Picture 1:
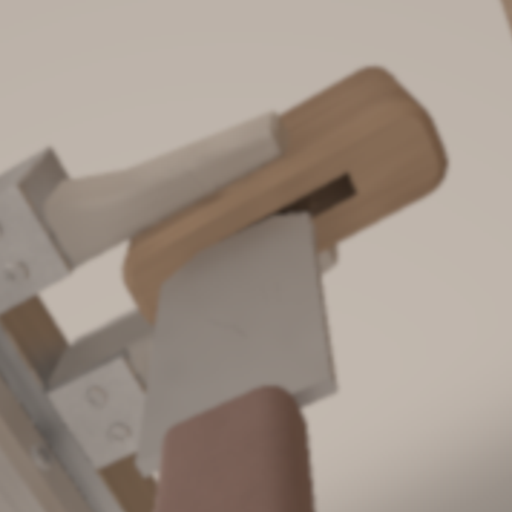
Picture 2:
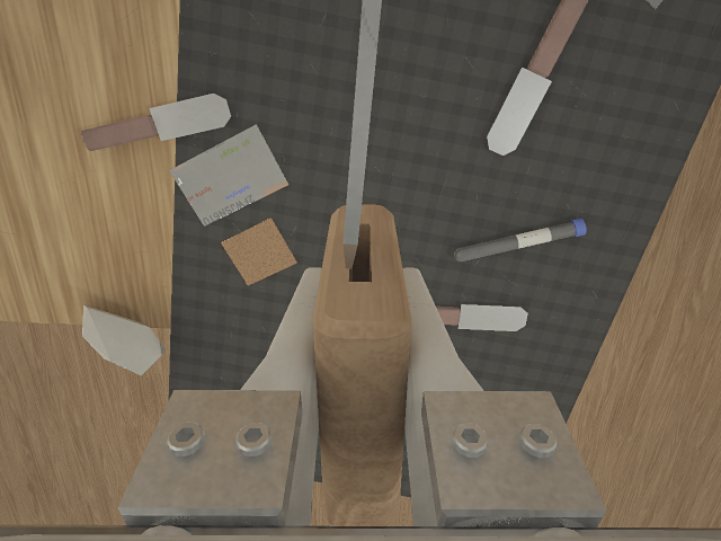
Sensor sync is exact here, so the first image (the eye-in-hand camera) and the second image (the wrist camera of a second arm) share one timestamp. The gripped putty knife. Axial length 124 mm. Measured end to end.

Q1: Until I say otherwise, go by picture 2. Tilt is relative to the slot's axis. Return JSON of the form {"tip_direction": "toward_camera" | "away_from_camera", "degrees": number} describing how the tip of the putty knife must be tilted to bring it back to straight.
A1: {"tip_direction": "toward_camera", "degrees": 4}
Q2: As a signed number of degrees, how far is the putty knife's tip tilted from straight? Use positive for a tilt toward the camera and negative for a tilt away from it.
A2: -4°
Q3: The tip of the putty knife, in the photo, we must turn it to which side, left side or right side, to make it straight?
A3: right
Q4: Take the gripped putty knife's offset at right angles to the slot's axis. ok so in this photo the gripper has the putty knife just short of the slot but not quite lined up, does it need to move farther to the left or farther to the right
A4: farther to the right
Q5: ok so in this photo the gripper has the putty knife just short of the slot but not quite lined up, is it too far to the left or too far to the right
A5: too far to the left
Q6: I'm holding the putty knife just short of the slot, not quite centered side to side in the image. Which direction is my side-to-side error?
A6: Leftward.
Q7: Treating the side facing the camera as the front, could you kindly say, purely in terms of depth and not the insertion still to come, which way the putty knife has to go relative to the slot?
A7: Toward the back
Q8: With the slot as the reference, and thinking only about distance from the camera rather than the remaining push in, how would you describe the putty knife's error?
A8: Closer to the camera than the target
